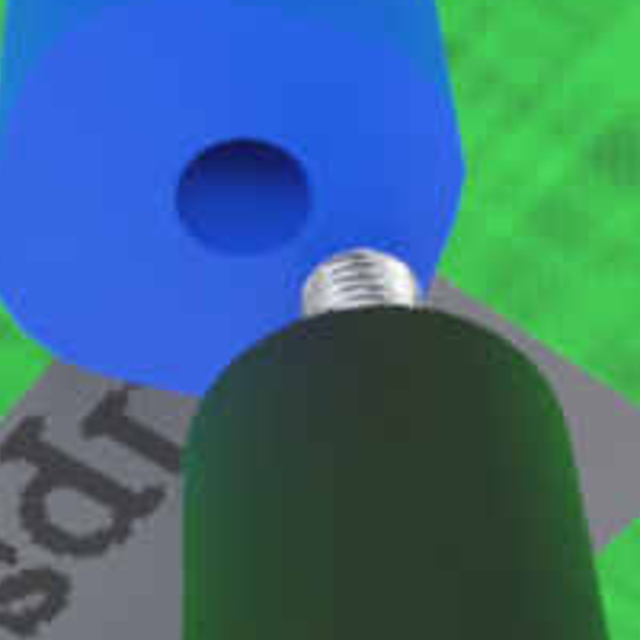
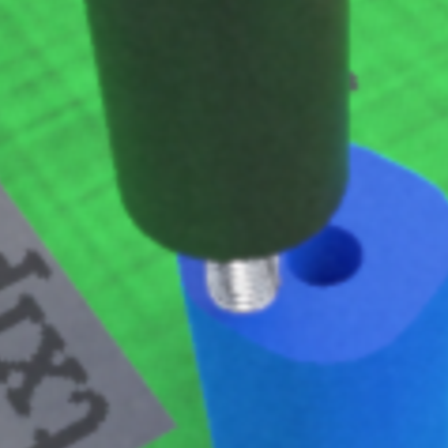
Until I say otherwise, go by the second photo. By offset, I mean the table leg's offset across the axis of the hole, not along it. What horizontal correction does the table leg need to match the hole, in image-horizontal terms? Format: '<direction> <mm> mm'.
right 9.2 mm

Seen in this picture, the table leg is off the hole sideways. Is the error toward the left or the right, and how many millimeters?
Toward the left, 9.2 mm

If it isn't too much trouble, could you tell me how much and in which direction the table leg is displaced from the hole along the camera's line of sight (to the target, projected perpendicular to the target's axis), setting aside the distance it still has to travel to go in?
4.2 mm toward the camera

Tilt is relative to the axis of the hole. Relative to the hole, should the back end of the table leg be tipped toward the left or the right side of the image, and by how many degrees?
Toward the left side, 1.8 degrees

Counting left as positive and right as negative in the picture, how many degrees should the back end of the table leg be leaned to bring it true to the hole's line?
1.8°
